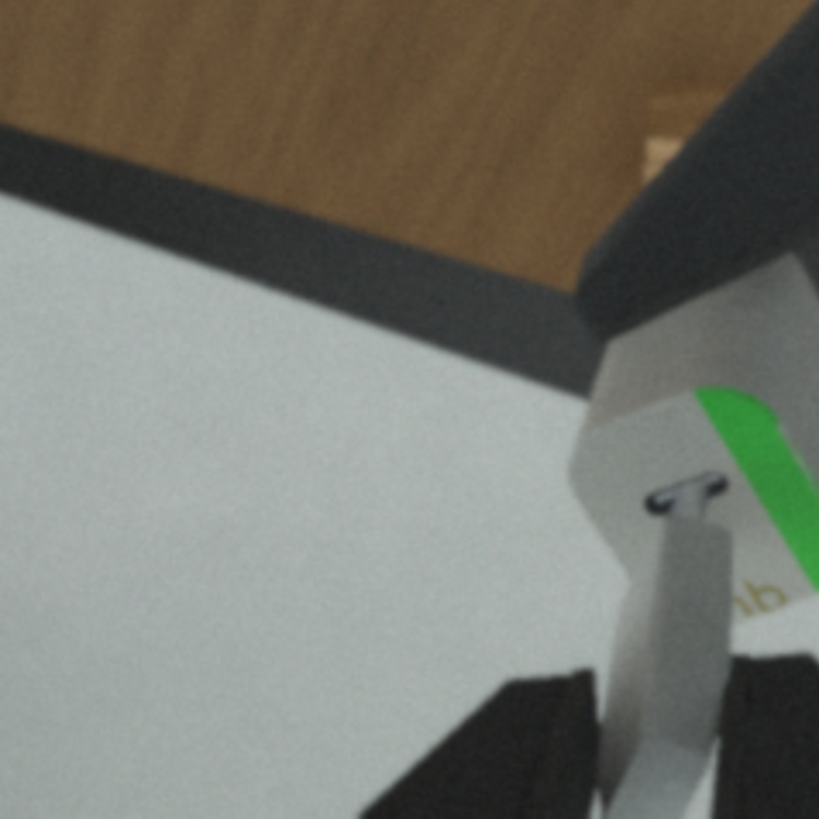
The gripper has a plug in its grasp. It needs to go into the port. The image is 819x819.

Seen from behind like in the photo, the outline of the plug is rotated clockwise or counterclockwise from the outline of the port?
counterclockwise
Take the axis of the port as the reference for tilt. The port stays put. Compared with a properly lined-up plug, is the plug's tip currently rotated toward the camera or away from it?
The tip is rotated 4° away from the camera.
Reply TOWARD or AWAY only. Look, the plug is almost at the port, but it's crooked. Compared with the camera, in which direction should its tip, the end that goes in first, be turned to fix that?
TOWARD
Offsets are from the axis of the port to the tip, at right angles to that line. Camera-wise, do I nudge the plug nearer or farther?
nearer
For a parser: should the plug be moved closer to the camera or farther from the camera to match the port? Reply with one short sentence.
It should be moved closer to the camera.
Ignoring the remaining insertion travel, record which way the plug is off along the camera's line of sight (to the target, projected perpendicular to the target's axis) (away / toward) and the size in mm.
Away, 2 mm
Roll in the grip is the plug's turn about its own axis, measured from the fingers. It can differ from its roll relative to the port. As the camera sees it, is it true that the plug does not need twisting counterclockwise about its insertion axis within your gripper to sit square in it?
No
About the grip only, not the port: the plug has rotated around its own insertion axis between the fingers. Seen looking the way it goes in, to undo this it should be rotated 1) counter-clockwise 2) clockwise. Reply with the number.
1
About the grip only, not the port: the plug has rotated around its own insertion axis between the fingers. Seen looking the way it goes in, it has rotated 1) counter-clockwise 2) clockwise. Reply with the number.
2
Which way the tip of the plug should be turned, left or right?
It should be turned to the right.
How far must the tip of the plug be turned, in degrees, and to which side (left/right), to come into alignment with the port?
4 degrees, right
